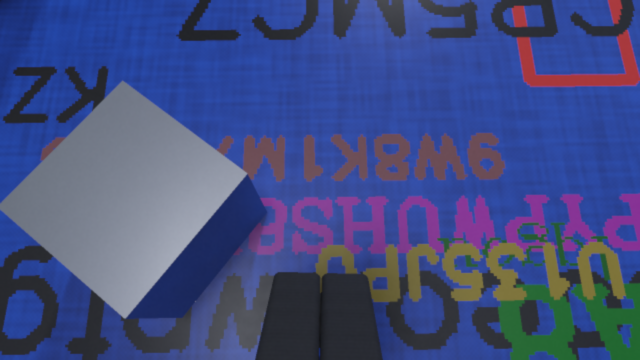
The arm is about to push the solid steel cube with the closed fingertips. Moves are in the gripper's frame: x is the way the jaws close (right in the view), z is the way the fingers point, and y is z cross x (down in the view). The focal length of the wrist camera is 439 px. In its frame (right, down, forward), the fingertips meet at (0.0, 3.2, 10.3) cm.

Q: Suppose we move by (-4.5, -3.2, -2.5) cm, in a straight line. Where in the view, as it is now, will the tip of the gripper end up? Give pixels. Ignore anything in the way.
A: (46, 226)

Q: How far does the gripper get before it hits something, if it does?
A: About 1.9 cm
